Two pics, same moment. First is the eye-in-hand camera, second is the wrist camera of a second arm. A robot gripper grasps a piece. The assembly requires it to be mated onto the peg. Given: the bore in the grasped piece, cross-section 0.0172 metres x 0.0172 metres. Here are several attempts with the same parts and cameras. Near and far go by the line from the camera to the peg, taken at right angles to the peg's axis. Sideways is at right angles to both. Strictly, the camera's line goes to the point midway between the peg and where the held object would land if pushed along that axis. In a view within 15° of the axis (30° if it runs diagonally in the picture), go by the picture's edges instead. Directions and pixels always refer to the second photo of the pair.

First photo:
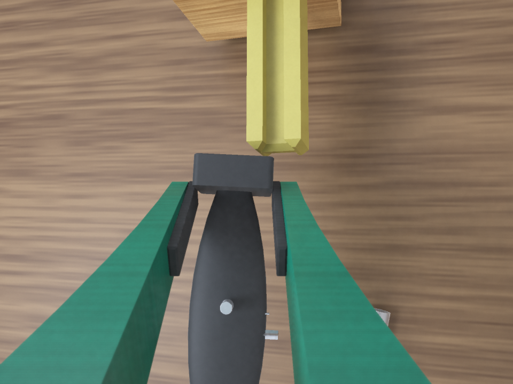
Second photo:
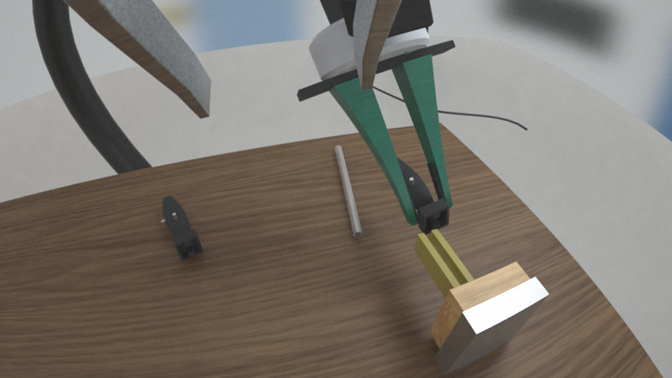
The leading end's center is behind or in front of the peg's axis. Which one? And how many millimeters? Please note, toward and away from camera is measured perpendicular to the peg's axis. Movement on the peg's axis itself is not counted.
1.2 mm in front
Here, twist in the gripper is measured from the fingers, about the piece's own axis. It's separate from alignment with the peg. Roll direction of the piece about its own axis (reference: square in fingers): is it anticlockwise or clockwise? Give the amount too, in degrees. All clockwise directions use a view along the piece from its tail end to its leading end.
0 degrees
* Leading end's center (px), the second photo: x=436, y=221
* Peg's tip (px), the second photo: x=424, y=237
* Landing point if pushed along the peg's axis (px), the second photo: x=439, y=225
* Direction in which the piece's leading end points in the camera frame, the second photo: [0.28, 0.61, -0.74]

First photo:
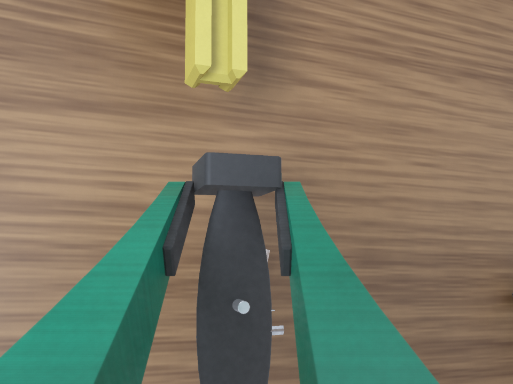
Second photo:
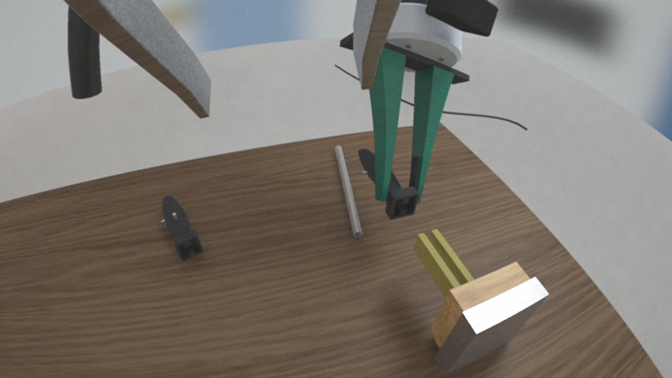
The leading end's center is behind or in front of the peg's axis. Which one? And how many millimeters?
9.4 mm in front
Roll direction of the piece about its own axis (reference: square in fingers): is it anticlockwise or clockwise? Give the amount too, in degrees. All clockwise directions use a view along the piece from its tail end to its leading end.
18 degrees clockwise
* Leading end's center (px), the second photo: x=404, y=206
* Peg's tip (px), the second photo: x=424, y=237
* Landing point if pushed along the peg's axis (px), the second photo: x=421, y=230
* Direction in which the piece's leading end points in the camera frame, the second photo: [0.32, 0.60, -0.73]

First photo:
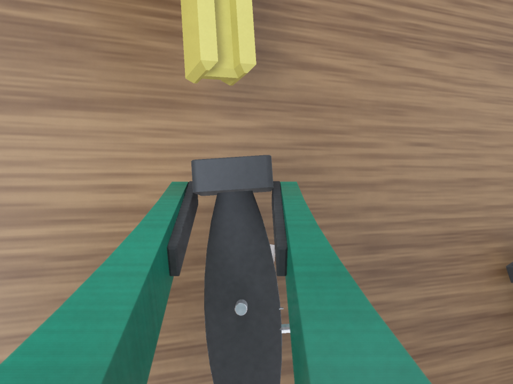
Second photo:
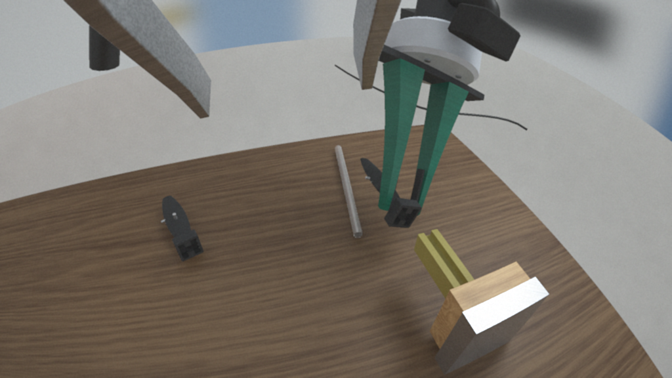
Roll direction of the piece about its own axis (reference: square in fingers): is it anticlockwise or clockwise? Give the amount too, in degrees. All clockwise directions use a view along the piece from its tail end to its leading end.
0 degrees
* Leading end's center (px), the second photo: x=405, y=217
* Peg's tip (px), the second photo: x=424, y=237
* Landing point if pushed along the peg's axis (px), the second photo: x=420, y=239
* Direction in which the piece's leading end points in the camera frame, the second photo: [0.32, 0.60, -0.73]
